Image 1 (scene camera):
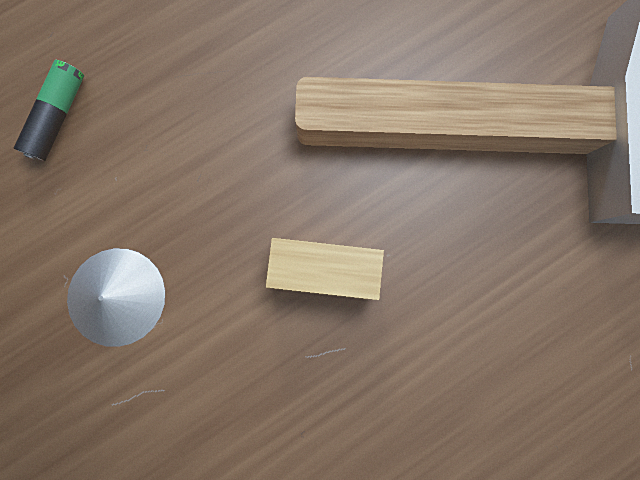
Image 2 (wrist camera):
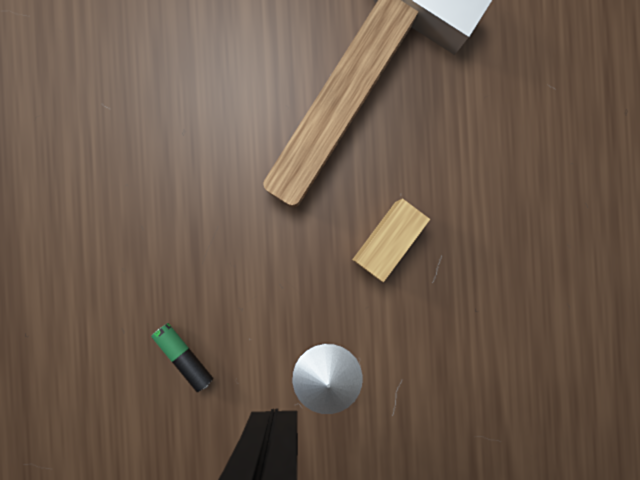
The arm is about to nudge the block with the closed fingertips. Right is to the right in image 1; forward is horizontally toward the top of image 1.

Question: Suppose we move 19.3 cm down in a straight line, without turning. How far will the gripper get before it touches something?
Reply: All the way
